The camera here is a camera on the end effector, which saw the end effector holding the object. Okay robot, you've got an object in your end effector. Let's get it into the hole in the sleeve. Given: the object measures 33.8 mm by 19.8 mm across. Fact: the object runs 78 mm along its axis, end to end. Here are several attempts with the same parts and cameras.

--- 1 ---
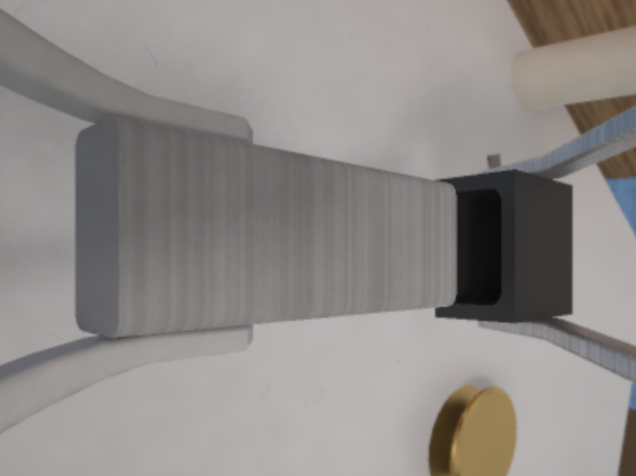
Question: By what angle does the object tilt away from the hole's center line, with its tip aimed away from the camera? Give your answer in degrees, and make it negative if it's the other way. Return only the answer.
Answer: 0.0
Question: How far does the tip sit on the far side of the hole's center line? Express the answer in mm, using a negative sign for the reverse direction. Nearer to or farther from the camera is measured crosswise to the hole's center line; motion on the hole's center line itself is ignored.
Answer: 0.0
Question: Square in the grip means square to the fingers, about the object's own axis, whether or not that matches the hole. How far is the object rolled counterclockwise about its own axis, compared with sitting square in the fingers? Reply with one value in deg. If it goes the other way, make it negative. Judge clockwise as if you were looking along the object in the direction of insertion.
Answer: 0.0
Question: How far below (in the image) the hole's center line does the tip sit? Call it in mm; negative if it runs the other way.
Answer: 0.0
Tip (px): [429, 245]
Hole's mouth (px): [472, 247]

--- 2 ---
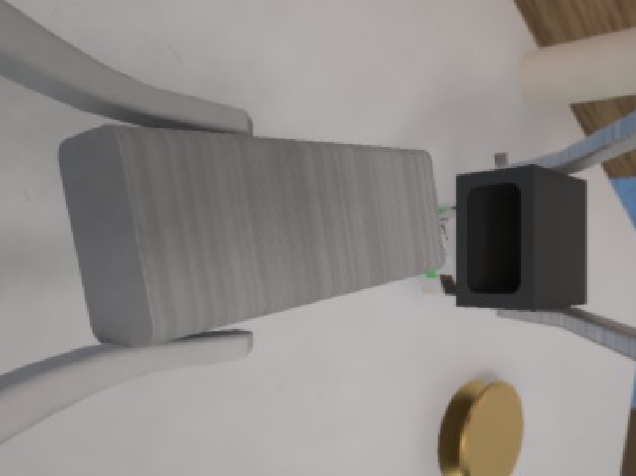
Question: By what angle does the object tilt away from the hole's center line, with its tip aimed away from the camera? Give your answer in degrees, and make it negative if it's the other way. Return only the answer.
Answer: 7.6
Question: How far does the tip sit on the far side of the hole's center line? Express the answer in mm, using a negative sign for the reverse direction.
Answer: 7.6
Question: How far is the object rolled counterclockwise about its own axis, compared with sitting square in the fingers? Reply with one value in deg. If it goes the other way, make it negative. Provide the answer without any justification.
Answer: 3.1
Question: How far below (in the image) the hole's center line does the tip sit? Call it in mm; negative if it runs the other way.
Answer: -5.4
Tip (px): [410, 213]
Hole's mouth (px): [492, 239]

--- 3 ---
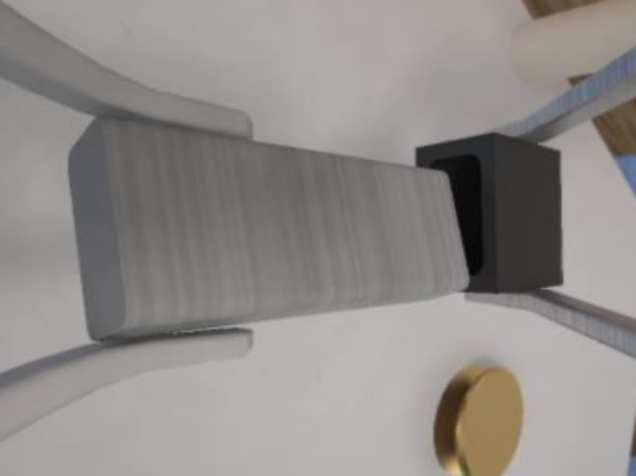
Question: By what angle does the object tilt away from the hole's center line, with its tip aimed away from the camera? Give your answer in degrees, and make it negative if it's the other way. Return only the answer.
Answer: 0.0
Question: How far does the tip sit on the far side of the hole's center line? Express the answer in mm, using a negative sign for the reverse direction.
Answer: -2.8
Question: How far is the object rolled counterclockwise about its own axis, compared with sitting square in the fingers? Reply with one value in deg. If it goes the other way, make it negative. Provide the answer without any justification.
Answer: 13.5
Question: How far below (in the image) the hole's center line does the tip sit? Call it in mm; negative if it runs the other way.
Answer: 6.1
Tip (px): [433, 236]
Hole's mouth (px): [453, 216]
